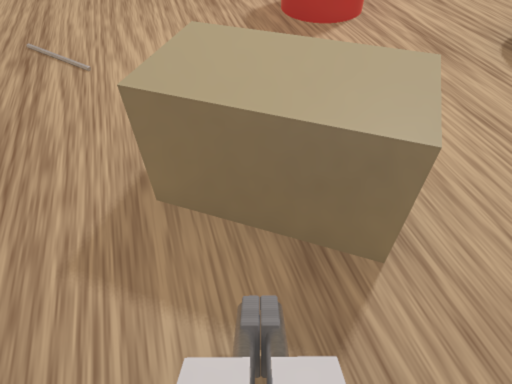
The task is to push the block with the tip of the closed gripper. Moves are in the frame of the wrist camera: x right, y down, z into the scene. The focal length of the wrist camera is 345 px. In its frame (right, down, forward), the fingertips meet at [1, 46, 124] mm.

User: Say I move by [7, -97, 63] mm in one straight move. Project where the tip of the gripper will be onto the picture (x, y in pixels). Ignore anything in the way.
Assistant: [272, 97]

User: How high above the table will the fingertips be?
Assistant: 33 mm

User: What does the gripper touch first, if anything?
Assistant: The block
